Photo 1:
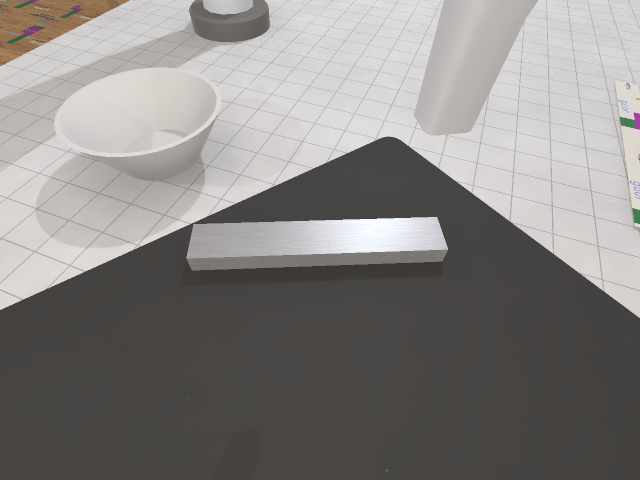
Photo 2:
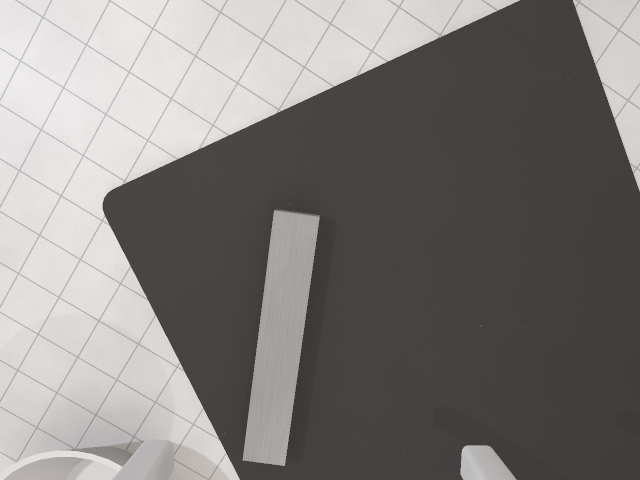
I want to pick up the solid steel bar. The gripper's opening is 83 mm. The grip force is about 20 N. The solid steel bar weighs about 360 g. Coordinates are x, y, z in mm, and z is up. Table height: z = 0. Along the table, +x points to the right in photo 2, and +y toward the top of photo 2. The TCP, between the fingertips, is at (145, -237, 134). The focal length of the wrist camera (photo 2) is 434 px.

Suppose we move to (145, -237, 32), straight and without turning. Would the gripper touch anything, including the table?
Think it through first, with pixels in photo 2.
Path of the gripper's tip: (317, 459) to (319, 335)
Height above the table: 134 mm to 32 mm
Nothing is in the way.
Answer: No
